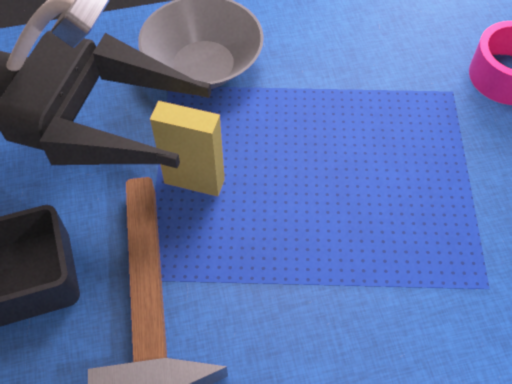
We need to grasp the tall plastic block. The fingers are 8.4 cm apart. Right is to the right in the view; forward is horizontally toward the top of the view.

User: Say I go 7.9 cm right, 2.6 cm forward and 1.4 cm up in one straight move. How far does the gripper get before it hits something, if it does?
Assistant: About 5.5 cm
